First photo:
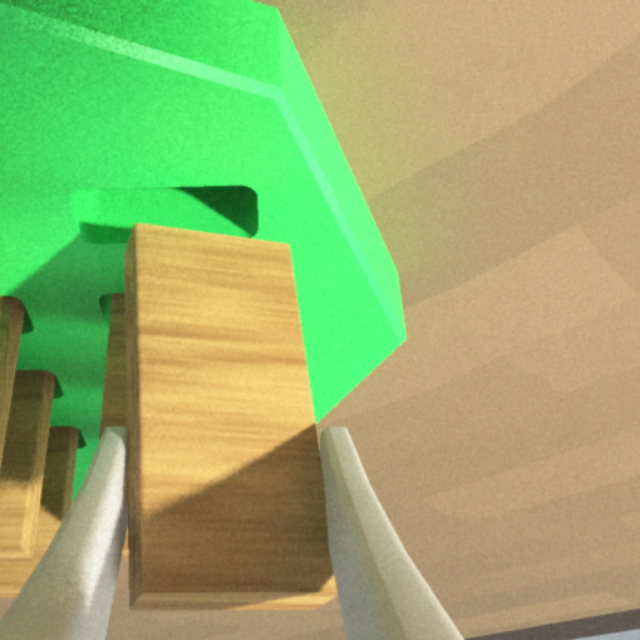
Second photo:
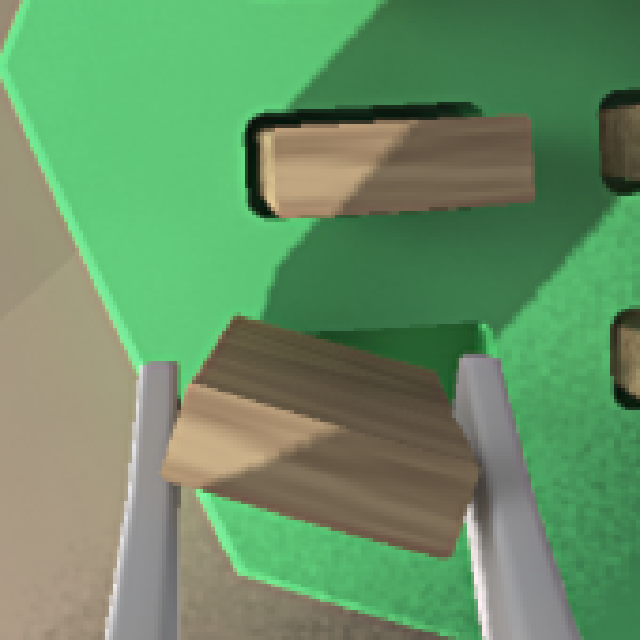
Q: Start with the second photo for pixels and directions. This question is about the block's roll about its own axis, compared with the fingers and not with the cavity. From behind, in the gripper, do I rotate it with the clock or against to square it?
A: against
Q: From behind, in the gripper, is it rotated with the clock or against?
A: with
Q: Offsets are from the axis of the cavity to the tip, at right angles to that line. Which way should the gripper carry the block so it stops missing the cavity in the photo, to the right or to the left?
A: It should carry it to the right.
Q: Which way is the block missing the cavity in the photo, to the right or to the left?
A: It's missing it to the left.
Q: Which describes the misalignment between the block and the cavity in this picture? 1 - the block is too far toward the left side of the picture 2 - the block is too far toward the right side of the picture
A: 1
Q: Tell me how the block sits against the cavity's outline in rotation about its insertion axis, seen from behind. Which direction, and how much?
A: Clockwise, 19 degrees
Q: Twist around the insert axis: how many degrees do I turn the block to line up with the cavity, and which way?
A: 19°, counterclockwise
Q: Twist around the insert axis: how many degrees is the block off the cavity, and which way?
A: 19°, clockwise
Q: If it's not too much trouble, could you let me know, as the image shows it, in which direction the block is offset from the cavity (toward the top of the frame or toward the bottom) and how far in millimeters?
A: Toward the top of the frame, 2 mm
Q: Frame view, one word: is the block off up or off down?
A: up
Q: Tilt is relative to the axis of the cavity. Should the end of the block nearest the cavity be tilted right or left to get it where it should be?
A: left
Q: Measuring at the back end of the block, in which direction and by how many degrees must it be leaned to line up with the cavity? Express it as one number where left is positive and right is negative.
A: -4°
